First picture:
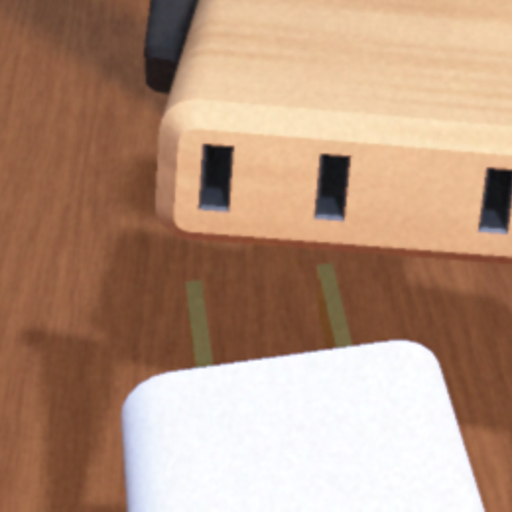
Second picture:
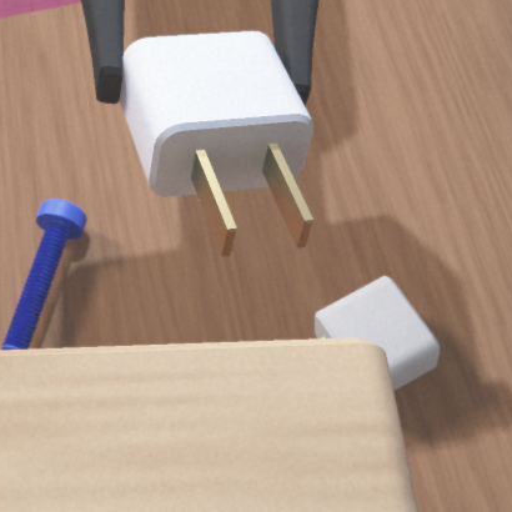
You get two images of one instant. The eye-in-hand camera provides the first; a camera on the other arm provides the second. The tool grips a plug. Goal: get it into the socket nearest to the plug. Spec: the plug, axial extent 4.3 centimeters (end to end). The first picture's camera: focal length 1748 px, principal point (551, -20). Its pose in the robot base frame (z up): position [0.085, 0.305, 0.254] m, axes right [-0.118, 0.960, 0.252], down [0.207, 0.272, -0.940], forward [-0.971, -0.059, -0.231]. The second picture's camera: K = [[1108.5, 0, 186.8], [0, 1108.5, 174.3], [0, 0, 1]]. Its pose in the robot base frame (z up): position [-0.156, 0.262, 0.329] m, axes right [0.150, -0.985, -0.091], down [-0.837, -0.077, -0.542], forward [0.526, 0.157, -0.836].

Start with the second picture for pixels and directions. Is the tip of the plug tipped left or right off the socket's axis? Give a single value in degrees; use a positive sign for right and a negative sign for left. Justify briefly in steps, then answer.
Tip at (268, 239)
30 mm back along its center line: (214, 115)
If it were straight, that would be at (249, 101)
The difference has a component of 36.8 px left
At about 5.76 px/mm, that's 36.8 / 5.76 = 6.4 mm
Its back end leans asin(6.4 / 30) = 12° that way, so its tip points right
Final answer: 12
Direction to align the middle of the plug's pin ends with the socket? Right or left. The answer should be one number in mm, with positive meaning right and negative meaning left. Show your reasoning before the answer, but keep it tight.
Tip at (268, 239), socket at (288, 361)
Gap along the axis ≈ 22.1 mm
Pushed straight in, it lands at (285, 363)
Its miss has a component of 3.4 px left
Scale that way ≈ 7.01 px/mm
Offset = 3.4 / 7.01 = 0.5 mm
Final answer: 0.5
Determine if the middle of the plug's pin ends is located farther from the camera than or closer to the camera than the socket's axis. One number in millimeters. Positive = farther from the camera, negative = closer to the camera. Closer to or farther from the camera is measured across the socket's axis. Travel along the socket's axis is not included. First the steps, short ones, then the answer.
The second picture: tip at (268, 239), socket at (288, 361)
The first picture: tip at (260, 295), socket at (274, 182)
Let g be the gap along the axis, d the offset away from the second picture's camera, and s the offset to the right in the second picture
s ≈ -0.5 mm
In the second picture it looks 18.9 mm out along the axis: 0.87 g - 0.5 d = 18.9
In the first picture it looks 11.1 mm out along the axis: 0.48 g + 0.87 d - 0.09 s = 11.1
Solving: g = 22.0 mm, d = 0.5 mm
Final answer: 0.5
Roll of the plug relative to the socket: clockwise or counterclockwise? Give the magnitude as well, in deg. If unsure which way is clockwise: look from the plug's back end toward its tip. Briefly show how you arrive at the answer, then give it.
Across its tip, its midline runs from (225, 244) to (310, 235)
Matched to the socket, that would run from (224, 248) to (311, 231)
So it's rolled about 6° counterclockwise
Final answer: counterclockwise, 6°
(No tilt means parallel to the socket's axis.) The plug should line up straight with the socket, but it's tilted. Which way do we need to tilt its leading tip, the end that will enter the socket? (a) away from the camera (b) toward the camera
a
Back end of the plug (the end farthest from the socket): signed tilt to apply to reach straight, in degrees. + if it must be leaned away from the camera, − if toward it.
-3°
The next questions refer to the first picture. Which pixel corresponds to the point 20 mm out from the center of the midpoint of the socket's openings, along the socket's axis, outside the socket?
(258, 278)
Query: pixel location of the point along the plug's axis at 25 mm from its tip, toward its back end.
(293, 473)
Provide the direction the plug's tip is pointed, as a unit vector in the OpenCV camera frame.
[-0.26, -0.46, 0.85]
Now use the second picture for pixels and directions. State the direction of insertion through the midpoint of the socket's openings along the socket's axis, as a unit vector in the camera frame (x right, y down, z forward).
[0.06, 0.76, -0.64]
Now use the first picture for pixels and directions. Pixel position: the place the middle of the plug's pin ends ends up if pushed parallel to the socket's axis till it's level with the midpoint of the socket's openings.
(277, 188)
